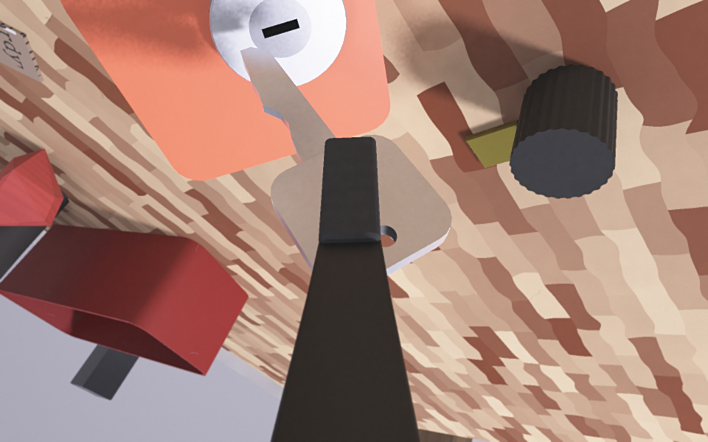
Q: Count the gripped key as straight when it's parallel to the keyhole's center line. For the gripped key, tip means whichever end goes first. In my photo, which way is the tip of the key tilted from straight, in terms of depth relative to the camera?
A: Toward the camera
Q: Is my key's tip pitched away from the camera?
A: No.
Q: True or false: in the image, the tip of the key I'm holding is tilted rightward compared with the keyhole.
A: False
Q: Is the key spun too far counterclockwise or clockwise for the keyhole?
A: Clockwise
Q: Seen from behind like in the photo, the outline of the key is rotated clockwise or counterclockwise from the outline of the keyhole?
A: clockwise
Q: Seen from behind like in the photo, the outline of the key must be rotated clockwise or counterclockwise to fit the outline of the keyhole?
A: counterclockwise
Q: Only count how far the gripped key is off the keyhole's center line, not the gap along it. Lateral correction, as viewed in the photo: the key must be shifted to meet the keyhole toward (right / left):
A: Right
